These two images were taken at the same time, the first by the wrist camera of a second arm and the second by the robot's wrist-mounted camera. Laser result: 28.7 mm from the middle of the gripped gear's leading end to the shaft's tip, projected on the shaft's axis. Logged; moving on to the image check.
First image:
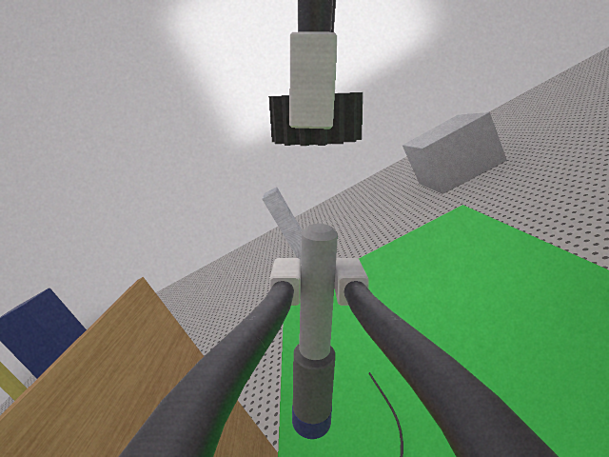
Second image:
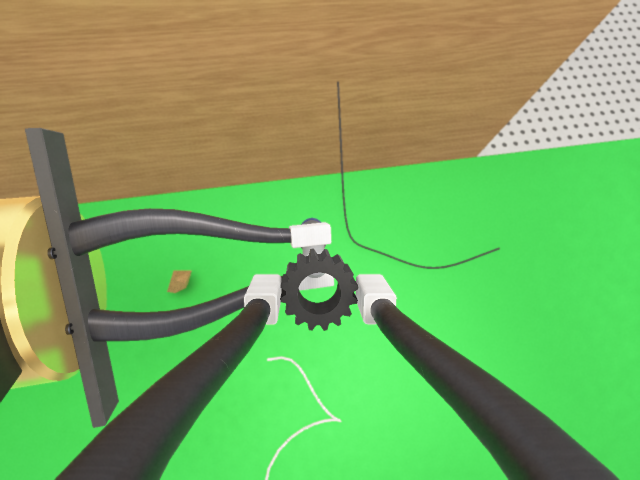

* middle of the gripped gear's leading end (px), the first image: [316, 139]
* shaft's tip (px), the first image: [319, 227]
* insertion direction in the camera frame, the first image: [-0.02, 0.92, 0.38]
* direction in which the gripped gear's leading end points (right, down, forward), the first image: [0.04, 0.93, 0.37]
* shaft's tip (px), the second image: [315, 266]
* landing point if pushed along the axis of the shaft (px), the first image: [313, 227]
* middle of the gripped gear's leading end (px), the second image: [317, 283]
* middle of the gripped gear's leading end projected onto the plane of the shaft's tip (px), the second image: [315, 262]
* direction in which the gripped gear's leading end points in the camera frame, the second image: [-0.05, -0.15, 0.99]
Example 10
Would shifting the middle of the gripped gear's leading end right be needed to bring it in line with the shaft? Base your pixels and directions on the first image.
yes
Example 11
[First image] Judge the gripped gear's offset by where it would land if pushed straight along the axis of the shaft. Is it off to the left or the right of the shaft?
left
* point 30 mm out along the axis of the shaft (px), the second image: [317, 290]
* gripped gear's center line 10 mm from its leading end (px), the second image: [319, 291]
